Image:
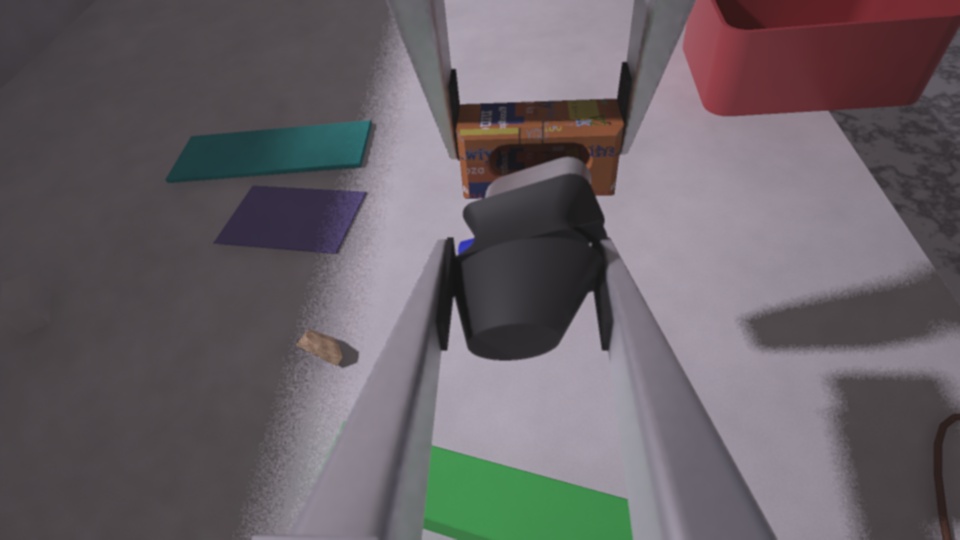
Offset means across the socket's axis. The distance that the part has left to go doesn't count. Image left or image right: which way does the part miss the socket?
Image left
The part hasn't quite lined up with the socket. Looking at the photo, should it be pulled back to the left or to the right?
It should be pulled back to the right.
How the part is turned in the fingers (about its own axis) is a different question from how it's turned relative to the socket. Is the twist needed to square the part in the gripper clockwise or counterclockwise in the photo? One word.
clockwise
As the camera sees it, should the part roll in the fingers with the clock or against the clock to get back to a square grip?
with the clock
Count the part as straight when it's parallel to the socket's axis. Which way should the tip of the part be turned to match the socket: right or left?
Left
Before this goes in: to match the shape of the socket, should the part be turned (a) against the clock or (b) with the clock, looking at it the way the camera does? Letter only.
b
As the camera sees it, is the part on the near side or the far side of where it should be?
the near side
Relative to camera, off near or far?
Near
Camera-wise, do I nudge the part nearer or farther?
farther
